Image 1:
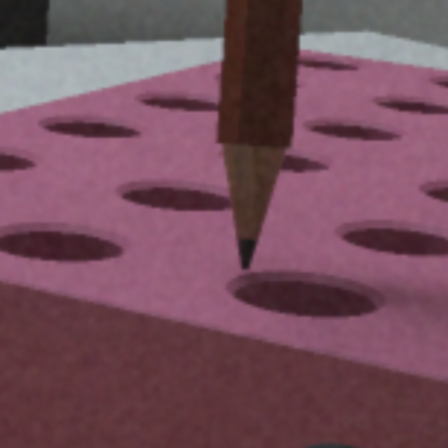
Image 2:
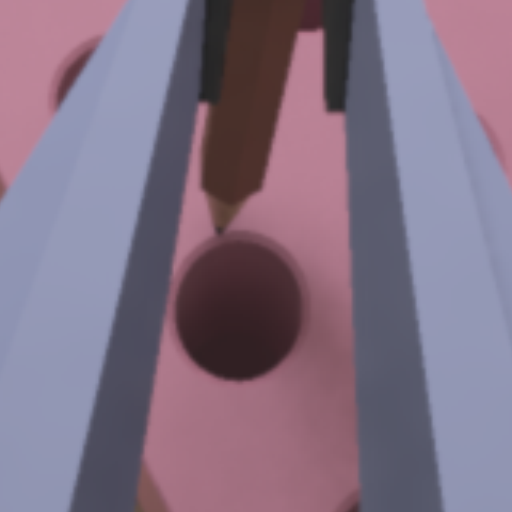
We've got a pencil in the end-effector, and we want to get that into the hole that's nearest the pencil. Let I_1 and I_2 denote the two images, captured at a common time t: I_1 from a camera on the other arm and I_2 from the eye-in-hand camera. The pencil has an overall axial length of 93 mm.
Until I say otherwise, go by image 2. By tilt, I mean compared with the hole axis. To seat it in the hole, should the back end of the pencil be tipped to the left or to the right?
left
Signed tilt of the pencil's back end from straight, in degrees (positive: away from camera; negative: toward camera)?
+9.2°
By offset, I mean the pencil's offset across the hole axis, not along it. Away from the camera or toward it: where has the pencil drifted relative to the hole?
Away from it
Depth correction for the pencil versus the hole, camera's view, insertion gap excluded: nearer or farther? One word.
nearer
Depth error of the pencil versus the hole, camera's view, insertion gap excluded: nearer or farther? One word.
farther
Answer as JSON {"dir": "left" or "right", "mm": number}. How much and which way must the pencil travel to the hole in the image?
{"dir": "right", "mm": 3.3}
